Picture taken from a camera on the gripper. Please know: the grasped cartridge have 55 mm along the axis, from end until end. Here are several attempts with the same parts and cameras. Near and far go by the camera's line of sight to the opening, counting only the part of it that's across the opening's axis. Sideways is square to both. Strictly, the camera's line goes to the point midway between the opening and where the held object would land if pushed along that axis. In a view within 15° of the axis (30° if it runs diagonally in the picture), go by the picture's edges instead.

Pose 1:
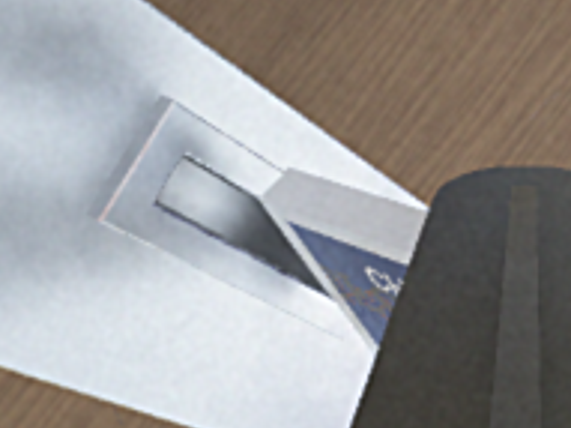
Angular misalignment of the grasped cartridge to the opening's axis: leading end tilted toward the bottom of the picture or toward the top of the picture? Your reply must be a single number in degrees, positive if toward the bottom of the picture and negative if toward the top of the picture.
6

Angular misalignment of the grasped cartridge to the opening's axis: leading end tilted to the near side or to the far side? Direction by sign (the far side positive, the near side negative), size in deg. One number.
-4

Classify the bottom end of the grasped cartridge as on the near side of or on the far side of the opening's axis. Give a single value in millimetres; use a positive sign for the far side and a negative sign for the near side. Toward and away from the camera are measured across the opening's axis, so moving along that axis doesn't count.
3
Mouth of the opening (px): (270, 235)

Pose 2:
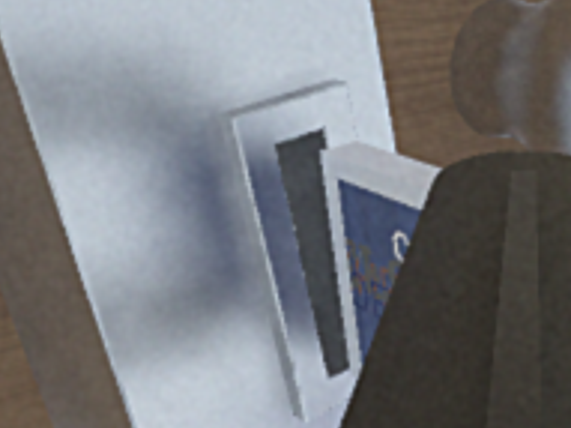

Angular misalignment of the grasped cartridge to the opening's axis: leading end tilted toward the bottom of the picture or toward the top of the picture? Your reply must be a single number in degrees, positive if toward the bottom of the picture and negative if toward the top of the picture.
-2

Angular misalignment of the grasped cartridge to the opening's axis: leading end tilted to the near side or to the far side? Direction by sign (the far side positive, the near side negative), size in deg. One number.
-2

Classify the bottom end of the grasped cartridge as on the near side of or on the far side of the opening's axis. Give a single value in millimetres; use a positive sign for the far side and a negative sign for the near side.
3
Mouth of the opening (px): (326, 258)

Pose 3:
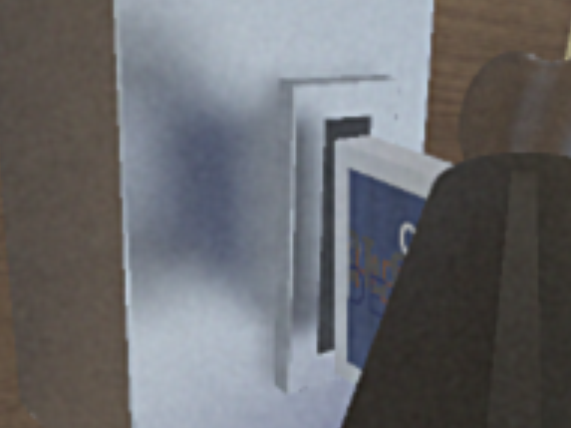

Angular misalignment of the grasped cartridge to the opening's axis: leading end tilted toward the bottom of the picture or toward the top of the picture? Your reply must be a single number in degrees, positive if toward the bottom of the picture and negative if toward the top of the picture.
1

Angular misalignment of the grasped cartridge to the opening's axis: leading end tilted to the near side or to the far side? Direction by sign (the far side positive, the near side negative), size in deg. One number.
0

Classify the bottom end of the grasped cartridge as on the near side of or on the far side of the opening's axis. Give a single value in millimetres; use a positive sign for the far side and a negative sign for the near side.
-3
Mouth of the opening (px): (343, 239)

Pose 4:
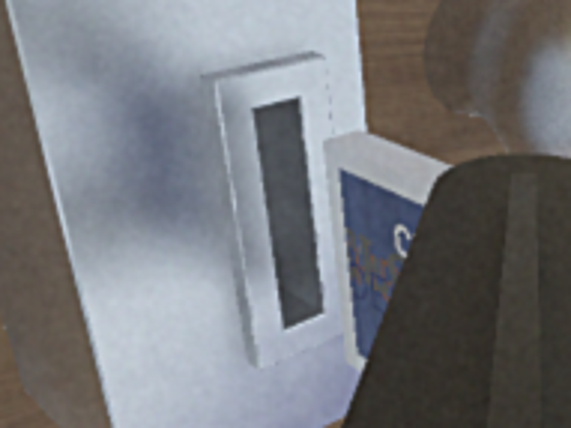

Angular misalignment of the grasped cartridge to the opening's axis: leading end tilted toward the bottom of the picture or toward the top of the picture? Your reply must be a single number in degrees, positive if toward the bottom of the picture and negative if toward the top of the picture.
0

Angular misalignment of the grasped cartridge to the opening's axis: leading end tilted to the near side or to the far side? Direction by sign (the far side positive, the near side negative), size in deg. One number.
0

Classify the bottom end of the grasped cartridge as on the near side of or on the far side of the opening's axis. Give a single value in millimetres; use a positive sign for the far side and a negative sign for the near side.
0
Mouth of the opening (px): (292, 219)

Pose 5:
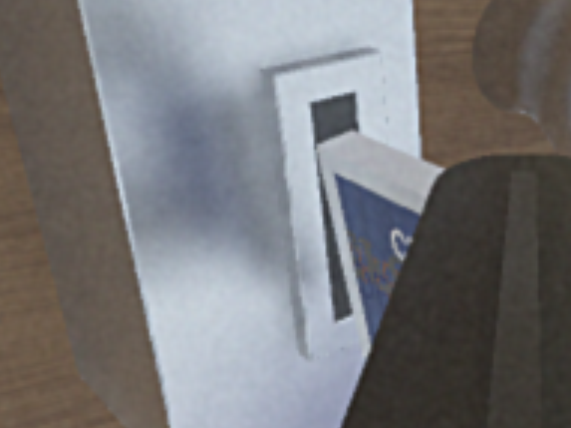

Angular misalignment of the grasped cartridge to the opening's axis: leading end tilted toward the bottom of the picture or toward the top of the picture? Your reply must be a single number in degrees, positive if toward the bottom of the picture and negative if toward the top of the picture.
0

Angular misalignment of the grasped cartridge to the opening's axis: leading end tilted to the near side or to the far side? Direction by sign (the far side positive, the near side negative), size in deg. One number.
0

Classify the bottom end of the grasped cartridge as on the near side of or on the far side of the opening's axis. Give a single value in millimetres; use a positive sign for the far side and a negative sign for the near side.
-4
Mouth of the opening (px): (345, 212)

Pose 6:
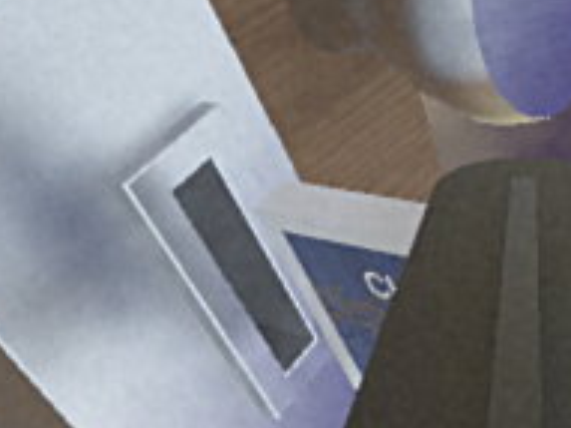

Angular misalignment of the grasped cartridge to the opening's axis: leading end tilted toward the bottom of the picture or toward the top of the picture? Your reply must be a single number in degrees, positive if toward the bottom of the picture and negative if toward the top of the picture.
0

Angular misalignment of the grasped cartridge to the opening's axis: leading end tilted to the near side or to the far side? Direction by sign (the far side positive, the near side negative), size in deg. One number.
0

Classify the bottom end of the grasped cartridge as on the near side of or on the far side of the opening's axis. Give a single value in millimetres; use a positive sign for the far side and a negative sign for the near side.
0
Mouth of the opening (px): (252, 273)

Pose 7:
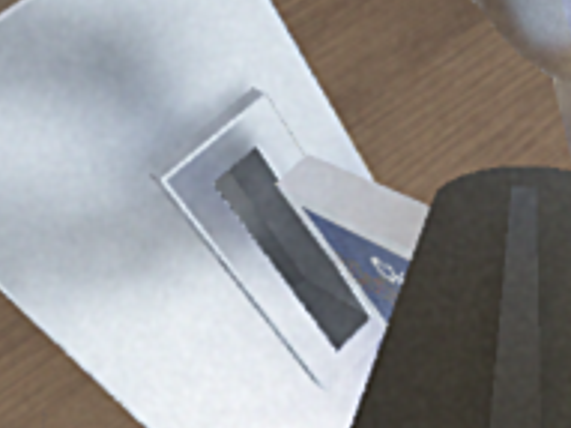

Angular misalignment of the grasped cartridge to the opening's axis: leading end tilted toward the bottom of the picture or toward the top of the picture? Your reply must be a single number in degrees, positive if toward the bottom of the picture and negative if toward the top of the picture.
0

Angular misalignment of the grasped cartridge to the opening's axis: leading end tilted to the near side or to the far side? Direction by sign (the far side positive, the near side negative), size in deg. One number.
0

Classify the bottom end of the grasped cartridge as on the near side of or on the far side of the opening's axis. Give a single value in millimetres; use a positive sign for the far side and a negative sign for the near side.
2
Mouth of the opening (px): (300, 257)

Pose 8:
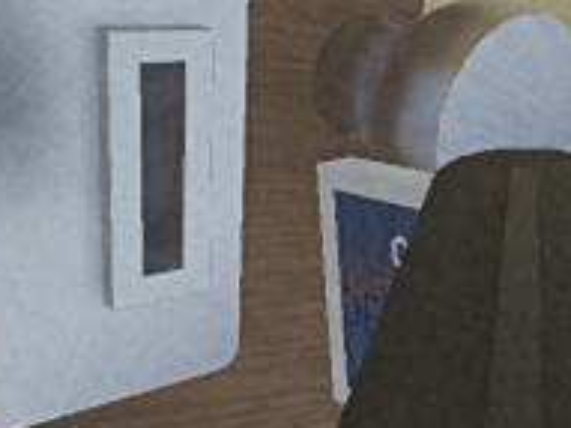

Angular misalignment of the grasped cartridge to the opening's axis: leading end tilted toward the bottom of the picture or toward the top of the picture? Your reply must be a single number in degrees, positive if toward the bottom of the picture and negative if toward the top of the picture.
7

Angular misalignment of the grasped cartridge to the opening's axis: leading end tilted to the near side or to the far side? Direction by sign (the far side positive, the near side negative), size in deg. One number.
4

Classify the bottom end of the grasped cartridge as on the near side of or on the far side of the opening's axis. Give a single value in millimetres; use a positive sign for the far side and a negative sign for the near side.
4
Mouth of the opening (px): (164, 172)
